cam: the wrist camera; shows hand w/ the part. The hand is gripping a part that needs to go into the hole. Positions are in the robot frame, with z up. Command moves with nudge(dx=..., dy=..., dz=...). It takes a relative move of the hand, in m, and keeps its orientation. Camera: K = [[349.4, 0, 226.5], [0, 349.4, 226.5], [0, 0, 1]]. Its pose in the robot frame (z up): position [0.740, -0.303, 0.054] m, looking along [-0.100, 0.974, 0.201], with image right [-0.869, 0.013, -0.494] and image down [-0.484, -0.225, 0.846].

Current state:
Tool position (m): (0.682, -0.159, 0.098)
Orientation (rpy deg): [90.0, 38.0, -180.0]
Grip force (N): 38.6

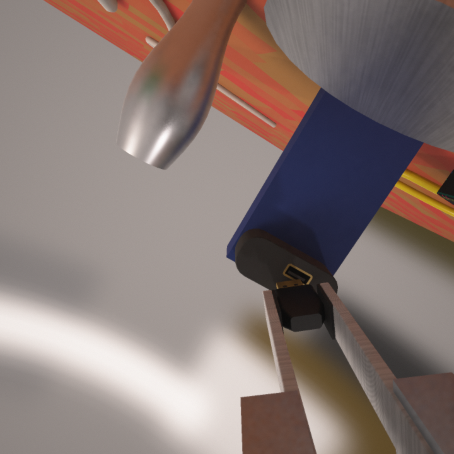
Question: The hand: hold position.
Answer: nudge(dx=0.000, dy=0.000, dz=0.000)
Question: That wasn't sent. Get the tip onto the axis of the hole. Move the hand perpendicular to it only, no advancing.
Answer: nudge(dx=-0.002, dy=0.000, dz=-0.006)
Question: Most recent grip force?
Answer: 38.6 N
